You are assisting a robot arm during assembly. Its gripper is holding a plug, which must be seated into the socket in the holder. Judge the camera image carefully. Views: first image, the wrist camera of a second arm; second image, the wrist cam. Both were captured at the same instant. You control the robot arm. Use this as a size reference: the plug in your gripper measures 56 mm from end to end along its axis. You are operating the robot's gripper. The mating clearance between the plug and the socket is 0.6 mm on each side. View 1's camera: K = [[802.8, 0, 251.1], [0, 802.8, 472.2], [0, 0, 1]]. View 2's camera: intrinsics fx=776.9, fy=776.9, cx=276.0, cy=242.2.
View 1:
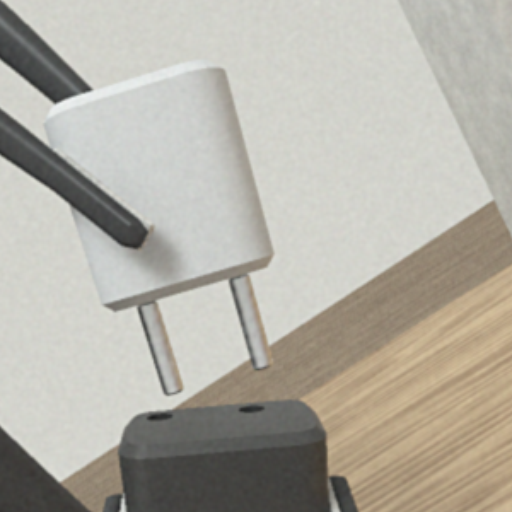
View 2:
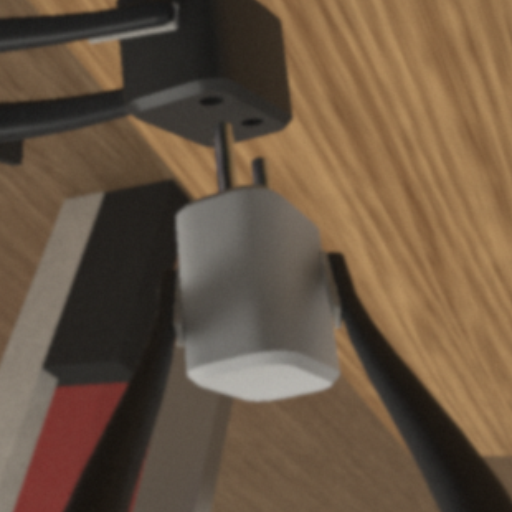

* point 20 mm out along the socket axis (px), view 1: (196, 316)
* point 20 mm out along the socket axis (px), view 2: (241, 197)
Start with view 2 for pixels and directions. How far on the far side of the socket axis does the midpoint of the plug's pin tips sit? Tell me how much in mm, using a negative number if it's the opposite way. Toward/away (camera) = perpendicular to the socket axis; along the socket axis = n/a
3.1
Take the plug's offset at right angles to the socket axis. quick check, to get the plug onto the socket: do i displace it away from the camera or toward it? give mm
toward the camera, 3.1 mm
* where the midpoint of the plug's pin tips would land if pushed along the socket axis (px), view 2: (238, 116)
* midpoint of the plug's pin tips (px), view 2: (241, 143)
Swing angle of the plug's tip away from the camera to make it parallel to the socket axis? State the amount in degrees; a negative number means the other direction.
-13
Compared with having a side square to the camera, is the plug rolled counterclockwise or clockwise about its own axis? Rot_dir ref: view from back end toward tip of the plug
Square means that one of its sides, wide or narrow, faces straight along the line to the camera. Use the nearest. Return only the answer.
counterclockwise
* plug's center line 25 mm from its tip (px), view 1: (183, 258)
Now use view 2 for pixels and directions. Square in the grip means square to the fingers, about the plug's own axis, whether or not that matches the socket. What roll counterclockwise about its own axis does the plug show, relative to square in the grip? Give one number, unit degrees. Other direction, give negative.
24
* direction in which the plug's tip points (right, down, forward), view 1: [0.27, 0.93, 0.25]
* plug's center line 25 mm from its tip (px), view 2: (252, 243)
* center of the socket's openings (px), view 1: (205, 413)
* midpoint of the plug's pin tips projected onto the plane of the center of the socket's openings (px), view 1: (221, 412)
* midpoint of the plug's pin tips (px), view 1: (219, 380)
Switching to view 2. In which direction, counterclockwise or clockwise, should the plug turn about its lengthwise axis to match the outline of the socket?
counterclockwise
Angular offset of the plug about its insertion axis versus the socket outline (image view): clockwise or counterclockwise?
clockwise
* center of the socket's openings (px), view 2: (232, 112)
